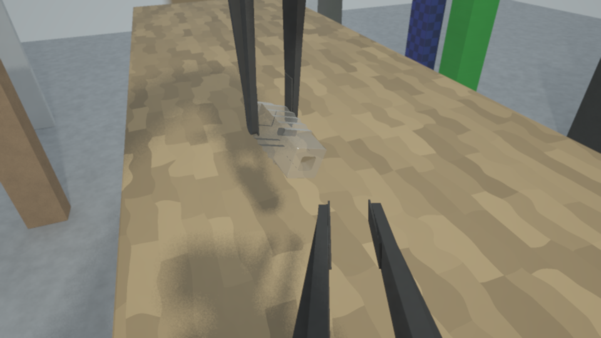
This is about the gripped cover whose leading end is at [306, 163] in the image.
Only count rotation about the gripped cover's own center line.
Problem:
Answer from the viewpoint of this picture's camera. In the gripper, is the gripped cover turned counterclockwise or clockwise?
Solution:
clockwise
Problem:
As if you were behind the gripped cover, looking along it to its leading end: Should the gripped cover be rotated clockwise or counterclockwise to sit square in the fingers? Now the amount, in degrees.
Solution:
clockwise, 20°
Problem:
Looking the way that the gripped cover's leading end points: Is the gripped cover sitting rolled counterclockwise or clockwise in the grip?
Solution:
counterclockwise
